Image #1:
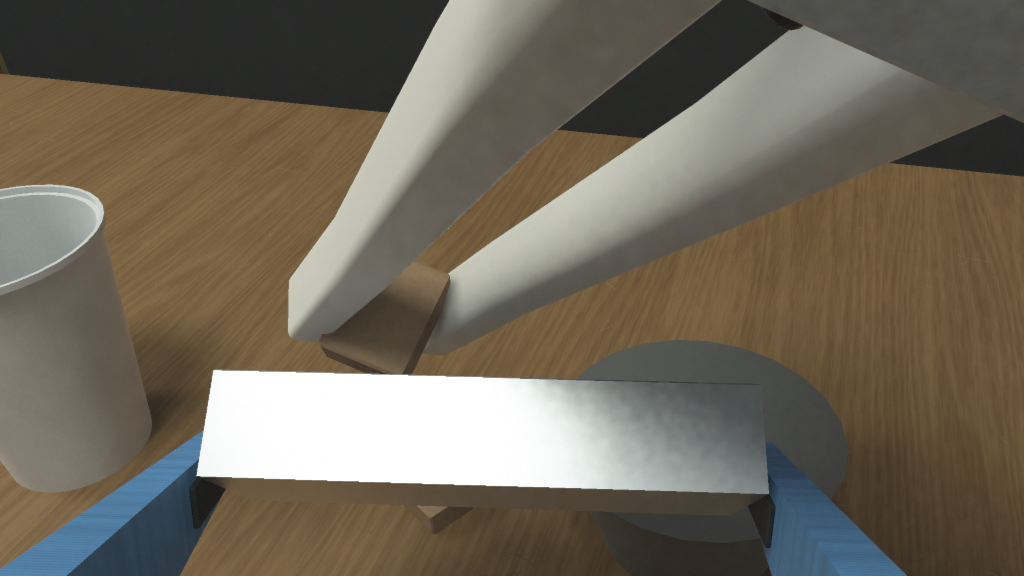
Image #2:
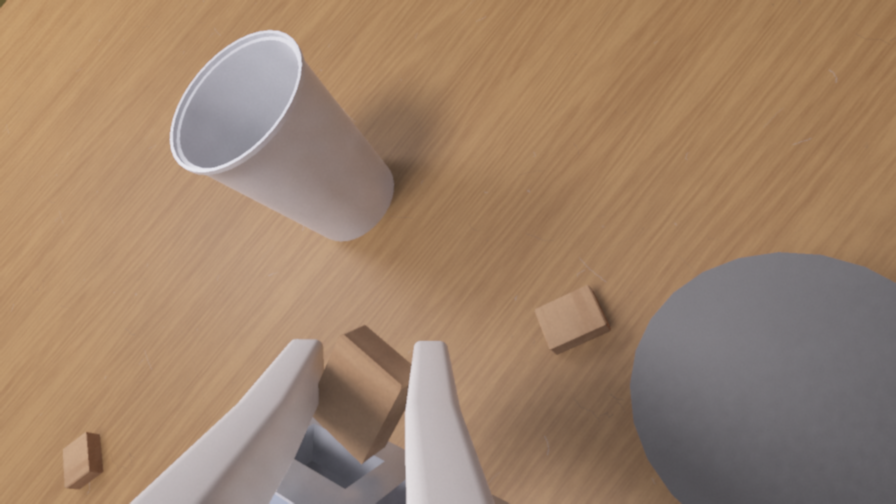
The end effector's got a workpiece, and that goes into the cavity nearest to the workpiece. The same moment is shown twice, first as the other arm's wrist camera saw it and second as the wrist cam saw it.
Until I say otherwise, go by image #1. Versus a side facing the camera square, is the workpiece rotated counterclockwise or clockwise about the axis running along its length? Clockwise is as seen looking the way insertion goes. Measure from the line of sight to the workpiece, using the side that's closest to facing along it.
Clockwise

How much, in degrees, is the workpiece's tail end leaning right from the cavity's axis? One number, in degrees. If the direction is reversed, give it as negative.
20.6

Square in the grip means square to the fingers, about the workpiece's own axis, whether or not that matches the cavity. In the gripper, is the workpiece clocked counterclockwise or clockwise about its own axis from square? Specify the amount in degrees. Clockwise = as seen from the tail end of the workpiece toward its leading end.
34.5° clockwise

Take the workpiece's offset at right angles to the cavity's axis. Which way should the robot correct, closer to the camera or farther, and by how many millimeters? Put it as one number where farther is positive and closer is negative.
-1.2 mm

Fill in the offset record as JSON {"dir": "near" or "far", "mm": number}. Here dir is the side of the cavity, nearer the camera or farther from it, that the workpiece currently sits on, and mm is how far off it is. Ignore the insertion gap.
{"dir": "far", "mm": 1.2}
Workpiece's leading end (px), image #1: x=361, y=367
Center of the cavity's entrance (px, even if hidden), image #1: x=342, y=395
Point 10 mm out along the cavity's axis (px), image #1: x=348, y=338
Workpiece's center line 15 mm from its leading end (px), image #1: x=399, y=291
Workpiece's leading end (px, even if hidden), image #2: x=344, y=430
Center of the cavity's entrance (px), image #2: x=328, y=453
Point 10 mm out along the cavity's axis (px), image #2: x=331, y=408
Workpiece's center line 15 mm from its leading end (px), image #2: x=372, y=375
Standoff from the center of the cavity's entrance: 5.4 mm
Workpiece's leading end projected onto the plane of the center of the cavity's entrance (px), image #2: x=343, y=454
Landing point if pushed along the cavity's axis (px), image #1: x=358, y=398
